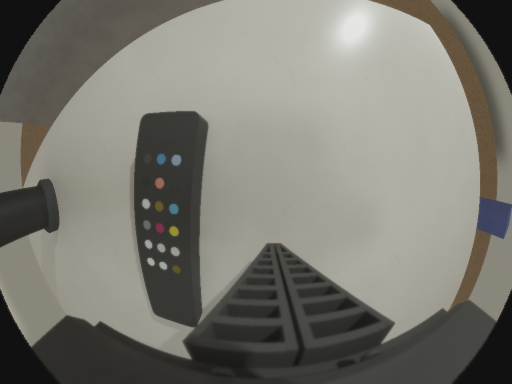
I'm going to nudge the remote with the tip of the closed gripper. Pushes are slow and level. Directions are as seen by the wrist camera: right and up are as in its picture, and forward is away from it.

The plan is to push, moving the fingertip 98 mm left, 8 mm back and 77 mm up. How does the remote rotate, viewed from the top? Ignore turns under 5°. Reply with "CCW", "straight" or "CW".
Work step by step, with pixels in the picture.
The push goes from [273, 247] to [142, 142].
In the picture, it goes mostly left.
The center of mass is at [167, 238].
The push's line passes above the center of mass.
Pushing left, above the center of mass, turns it counterclockwise.
Answer: CCW
